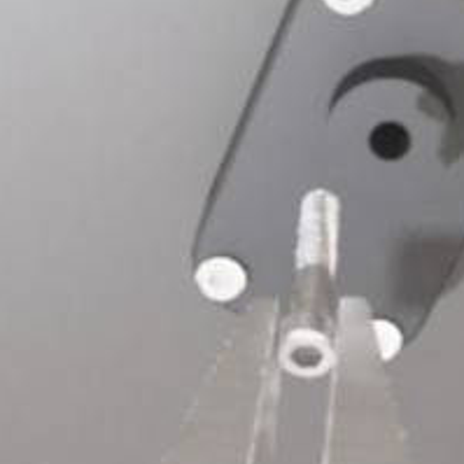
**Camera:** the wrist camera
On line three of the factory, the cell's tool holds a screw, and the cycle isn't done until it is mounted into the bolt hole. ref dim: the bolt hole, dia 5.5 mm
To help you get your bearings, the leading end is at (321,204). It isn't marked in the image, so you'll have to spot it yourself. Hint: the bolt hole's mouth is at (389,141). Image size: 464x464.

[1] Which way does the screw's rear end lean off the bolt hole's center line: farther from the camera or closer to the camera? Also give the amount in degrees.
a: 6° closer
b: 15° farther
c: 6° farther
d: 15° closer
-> b
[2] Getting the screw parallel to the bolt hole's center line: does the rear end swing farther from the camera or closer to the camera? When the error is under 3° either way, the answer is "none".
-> Closer
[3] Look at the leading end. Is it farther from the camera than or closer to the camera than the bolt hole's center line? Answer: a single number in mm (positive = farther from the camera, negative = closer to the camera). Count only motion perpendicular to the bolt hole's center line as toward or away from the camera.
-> -3.1
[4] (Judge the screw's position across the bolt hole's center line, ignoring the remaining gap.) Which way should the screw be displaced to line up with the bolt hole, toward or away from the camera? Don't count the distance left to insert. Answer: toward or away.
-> away
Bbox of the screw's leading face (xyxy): [302, 189, 339, 218]
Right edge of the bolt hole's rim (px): (411,143)
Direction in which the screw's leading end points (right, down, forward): [0.00, -0.70, 0.71]
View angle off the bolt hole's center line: 22°
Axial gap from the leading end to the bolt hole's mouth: 27.5 mm
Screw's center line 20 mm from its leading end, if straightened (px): (307,292)
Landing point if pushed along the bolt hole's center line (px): (335,112)
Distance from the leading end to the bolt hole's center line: 7.9 mm
